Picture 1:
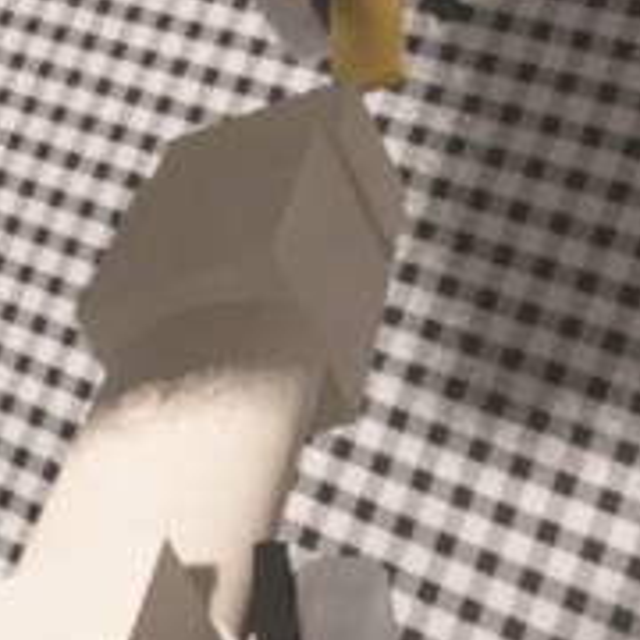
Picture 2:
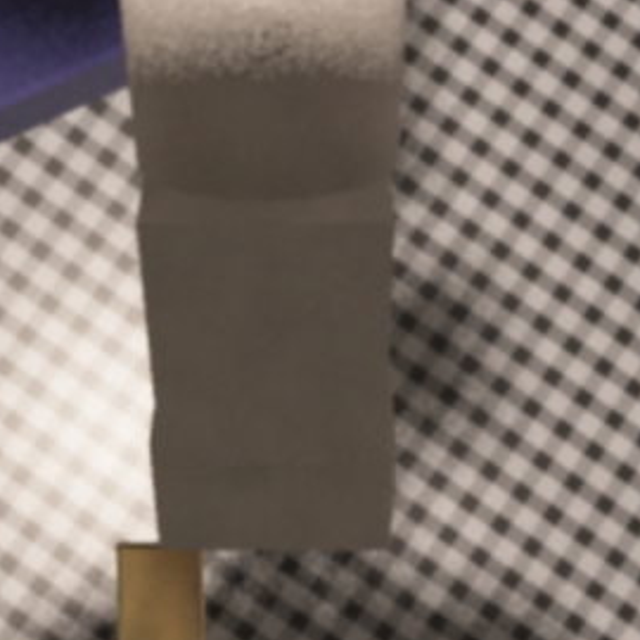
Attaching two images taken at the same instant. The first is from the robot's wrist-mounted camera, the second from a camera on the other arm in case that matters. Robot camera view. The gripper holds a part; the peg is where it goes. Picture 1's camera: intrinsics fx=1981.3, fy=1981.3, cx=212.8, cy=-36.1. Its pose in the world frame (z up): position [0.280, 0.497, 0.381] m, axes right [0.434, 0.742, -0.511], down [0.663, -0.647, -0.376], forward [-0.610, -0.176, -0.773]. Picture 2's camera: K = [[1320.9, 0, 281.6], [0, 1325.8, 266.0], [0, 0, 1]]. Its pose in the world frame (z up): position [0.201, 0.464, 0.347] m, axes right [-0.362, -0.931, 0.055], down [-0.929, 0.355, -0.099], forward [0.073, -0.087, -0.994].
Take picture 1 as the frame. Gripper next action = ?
Tilt the part's rear end 9° to the right and 20° away from the viewer, pivoting on its leading end. Shift the part 6.7 mm to the right and 6.6 mm toward the viewer. Then slide it straight on.
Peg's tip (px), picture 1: (368, 88)
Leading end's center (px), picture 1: (287, 169)
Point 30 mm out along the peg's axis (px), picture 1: (375, 383)
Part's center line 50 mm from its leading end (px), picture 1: (151, 541)
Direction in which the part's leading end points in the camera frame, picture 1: [0.20, -0.36, 0.91]
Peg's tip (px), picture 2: (159, 545)
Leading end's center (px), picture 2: (275, 493)
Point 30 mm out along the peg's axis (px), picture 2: (148, 157)
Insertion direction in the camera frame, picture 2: [0.00, 0.96, 0.27]
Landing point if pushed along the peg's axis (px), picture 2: (275, 527)
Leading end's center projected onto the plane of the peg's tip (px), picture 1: (288, 143)
